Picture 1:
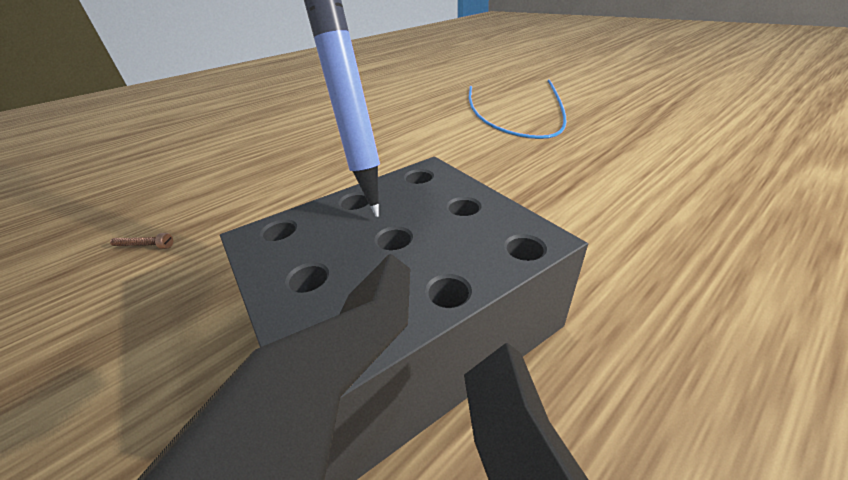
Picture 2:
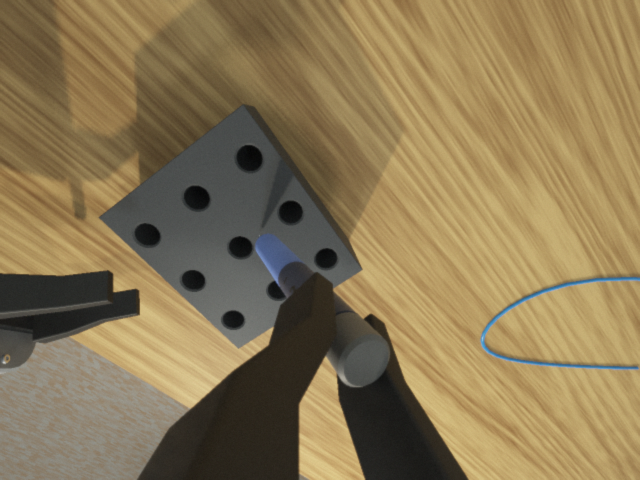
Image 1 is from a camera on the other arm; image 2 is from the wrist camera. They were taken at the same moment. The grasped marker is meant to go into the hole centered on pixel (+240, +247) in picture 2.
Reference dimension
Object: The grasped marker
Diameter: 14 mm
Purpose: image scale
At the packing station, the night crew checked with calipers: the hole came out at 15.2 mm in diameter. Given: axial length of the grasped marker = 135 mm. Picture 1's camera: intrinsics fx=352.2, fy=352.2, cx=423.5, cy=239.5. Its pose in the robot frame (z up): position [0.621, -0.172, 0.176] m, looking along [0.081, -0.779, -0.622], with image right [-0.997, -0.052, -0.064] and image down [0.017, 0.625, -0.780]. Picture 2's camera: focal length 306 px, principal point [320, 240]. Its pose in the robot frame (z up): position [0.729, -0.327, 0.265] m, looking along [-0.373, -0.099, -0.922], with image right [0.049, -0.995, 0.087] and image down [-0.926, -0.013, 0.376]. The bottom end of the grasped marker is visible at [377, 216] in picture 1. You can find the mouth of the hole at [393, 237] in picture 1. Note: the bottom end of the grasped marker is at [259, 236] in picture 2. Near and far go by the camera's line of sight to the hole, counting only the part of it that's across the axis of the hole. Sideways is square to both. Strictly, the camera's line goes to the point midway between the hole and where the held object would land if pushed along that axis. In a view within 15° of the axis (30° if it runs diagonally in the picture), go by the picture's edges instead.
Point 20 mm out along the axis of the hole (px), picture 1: [388, 200]
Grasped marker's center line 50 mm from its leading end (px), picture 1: [349, 106]
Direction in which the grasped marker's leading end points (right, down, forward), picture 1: [0.19, 0.91, 0.37]
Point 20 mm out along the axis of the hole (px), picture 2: [235, 261]
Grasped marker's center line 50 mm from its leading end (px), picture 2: [278, 259]
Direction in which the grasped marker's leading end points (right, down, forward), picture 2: [-0.36, -0.23, 0.90]
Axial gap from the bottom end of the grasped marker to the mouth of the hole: 3.0 mm
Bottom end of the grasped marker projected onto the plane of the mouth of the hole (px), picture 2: [260, 234]
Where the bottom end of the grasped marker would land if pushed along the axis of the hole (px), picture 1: [378, 221]
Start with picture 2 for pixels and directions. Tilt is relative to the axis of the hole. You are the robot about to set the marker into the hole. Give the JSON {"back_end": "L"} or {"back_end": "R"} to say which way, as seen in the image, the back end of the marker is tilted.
{"back_end": "R"}
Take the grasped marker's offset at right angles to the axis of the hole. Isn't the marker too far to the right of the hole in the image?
Yes
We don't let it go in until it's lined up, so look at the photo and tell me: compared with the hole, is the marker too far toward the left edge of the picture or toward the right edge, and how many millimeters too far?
Toward the right edge, 9.4 mm
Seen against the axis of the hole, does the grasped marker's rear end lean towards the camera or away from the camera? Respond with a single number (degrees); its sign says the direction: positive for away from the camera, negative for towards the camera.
-13
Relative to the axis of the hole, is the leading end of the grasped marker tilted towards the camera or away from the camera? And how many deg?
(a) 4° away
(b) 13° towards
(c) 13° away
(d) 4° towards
c
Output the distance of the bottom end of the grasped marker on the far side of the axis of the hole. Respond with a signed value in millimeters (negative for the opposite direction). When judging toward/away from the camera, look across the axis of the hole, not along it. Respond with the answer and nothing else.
-12.8
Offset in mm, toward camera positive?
12.8 mm
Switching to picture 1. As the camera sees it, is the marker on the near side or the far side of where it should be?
the far side
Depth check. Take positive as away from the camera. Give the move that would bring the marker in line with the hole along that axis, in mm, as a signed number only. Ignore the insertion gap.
-14.8
